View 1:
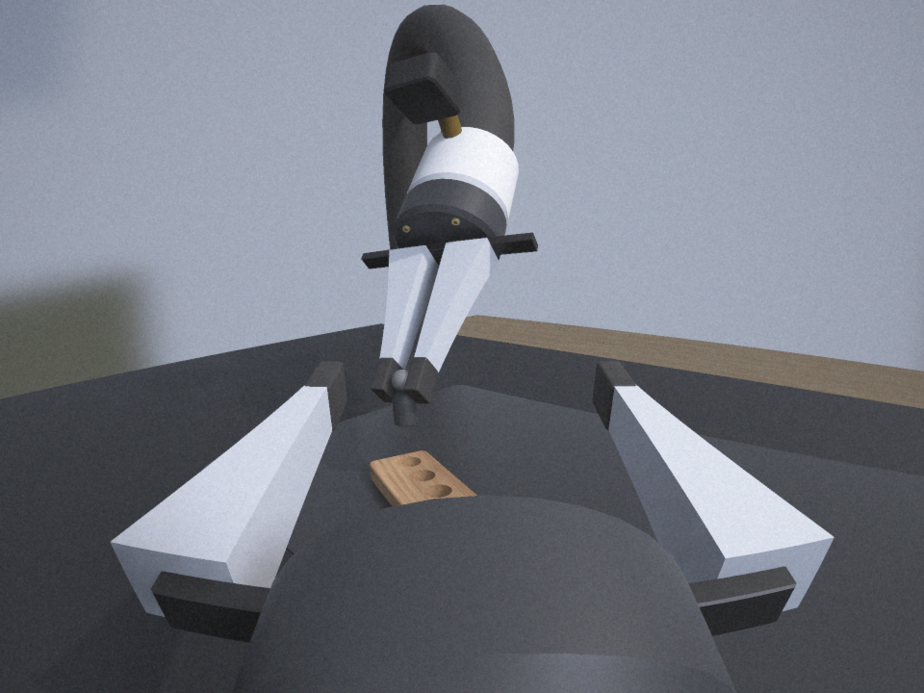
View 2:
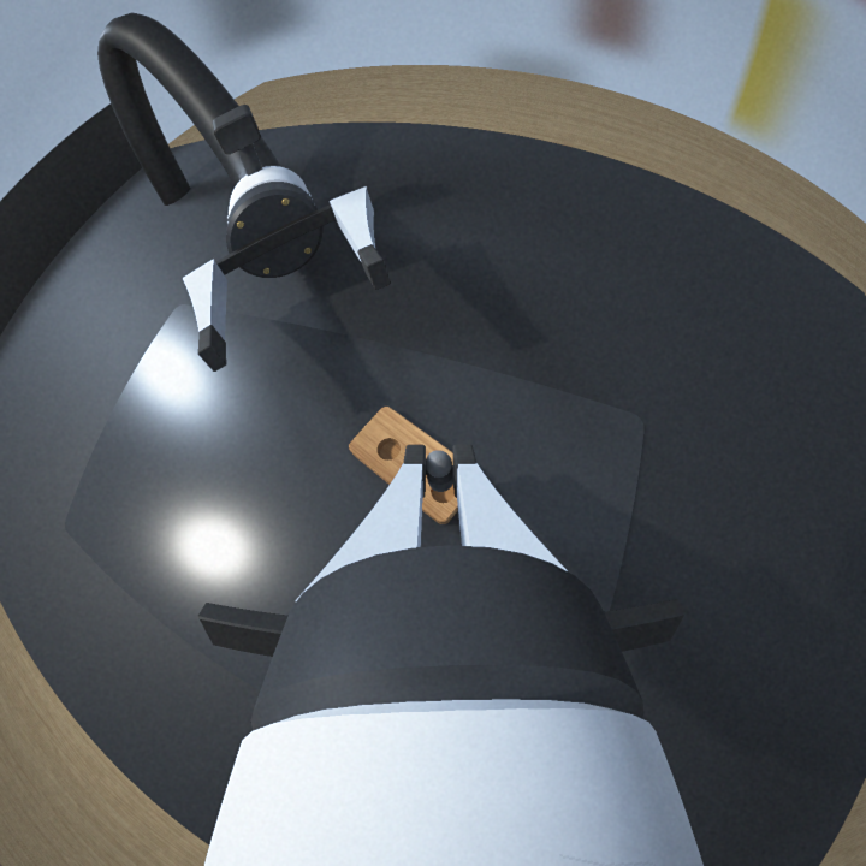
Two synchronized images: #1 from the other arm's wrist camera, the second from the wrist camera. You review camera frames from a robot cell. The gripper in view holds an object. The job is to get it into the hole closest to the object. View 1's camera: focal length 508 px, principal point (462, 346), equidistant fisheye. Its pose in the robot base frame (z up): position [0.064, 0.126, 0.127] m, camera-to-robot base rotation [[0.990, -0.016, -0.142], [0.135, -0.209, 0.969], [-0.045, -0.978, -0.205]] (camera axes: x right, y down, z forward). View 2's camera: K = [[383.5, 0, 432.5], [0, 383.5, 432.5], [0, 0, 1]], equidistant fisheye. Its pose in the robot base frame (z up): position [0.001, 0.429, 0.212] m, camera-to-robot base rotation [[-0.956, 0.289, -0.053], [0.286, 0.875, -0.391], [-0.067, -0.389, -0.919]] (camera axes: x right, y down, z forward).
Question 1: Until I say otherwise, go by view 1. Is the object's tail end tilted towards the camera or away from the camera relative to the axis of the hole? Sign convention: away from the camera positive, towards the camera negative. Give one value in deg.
0

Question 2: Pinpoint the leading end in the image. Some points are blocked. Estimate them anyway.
(405, 422)

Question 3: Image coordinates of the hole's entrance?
(408, 461)

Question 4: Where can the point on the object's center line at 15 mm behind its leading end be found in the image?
(403, 396)

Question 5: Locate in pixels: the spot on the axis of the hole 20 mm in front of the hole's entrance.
(406, 428)

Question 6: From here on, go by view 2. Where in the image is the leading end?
(441, 479)

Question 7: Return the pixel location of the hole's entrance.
(443, 490)

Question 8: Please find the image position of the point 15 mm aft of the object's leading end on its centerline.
(439, 470)

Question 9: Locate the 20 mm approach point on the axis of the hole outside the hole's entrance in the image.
(441, 480)

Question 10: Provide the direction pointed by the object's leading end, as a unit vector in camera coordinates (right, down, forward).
[0.06, 0.39, 0.92]

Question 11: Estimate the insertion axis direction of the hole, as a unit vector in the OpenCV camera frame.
[0.07, 0.39, 0.92]

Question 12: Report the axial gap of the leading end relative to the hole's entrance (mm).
23

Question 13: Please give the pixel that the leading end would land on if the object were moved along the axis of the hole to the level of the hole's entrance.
(443, 491)

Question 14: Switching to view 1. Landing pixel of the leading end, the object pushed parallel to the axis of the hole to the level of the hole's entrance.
(409, 461)
